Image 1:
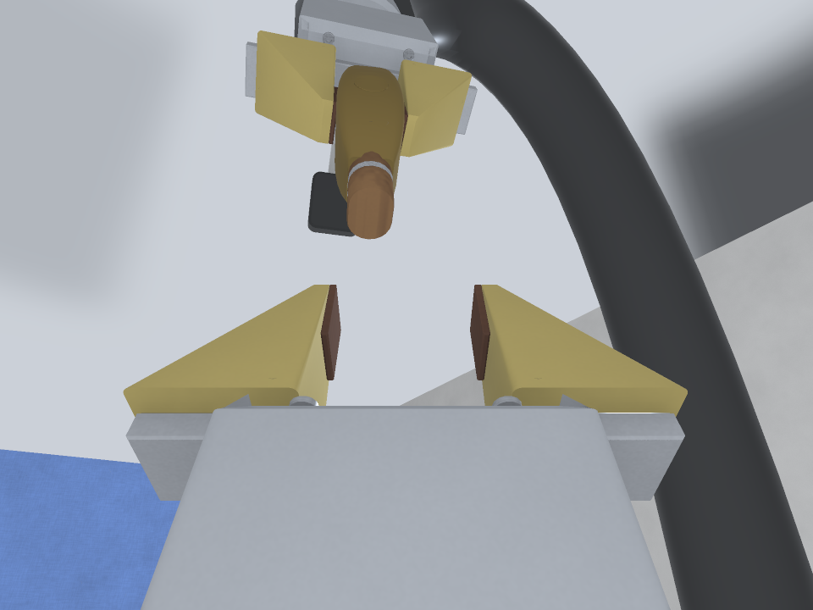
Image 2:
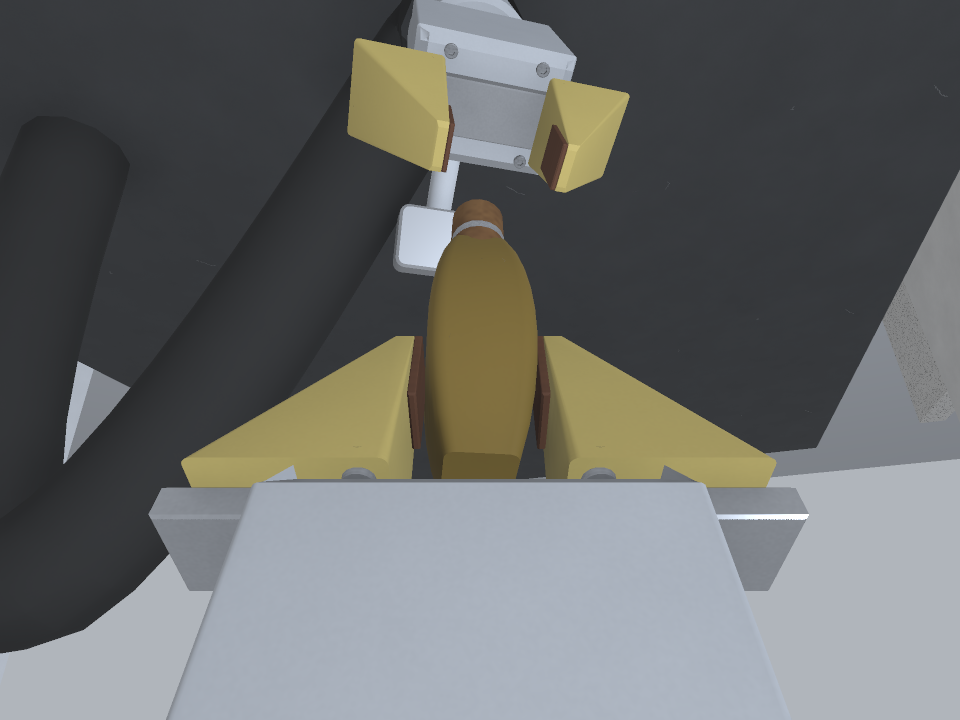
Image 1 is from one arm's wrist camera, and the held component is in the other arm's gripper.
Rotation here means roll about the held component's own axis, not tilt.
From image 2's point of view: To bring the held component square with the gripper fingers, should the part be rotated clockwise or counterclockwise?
counterclockwise
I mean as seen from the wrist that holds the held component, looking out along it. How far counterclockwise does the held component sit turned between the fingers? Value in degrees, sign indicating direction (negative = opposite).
-5
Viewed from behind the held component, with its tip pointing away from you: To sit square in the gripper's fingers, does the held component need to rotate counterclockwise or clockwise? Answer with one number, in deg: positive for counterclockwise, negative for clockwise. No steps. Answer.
5
